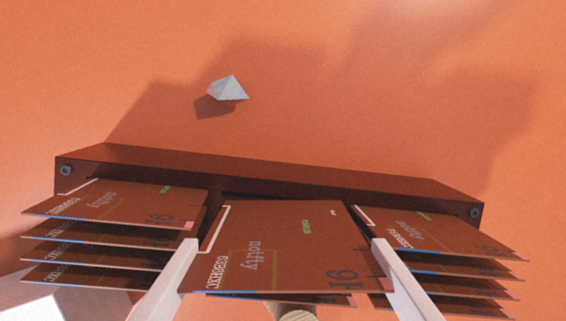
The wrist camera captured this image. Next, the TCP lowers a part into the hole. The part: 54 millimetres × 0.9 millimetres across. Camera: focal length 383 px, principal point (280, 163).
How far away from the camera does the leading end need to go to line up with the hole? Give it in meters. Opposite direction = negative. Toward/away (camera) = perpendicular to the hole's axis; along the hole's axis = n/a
-0.001

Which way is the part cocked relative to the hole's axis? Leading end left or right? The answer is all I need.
right

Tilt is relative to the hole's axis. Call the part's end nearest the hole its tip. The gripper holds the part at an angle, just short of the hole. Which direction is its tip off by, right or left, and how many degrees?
Right, 4.0 degrees

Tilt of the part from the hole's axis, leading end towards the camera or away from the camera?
away

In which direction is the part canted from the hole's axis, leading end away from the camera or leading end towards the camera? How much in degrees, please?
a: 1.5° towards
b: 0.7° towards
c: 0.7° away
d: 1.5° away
d

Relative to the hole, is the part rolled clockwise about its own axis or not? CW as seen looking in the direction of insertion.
no

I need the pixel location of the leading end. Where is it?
(283, 201)

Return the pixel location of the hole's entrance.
(280, 199)

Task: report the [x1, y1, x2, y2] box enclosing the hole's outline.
[222, 191, 336, 207]

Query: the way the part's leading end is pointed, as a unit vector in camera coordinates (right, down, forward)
[0.00, -0.16, 0.99]

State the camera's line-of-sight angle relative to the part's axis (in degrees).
15.0°

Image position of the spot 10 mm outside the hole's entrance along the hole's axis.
(281, 205)

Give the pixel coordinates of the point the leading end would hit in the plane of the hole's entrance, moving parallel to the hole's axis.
(283, 200)
